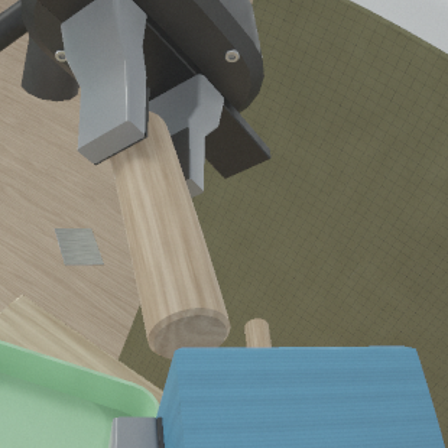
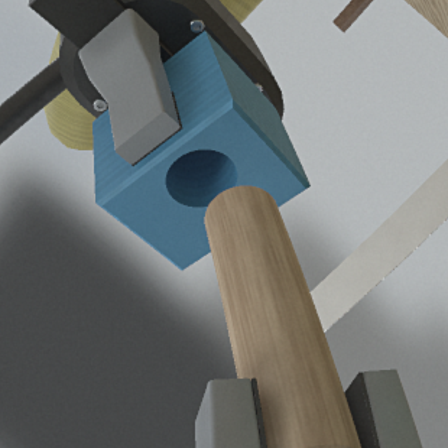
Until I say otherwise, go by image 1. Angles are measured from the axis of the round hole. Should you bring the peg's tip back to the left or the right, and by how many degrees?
The left, 5°

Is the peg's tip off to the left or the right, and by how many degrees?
The right, 5°

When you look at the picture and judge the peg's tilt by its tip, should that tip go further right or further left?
The tip should go further left.

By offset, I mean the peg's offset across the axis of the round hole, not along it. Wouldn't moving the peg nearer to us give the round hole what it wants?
Yes

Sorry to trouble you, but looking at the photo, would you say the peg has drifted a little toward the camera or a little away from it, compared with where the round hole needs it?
away

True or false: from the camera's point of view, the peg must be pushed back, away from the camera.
False

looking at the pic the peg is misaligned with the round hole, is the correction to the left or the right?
to the right

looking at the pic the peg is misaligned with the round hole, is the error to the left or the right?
to the left

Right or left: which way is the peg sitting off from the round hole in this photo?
left

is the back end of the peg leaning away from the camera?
yes

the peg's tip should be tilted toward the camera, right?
no
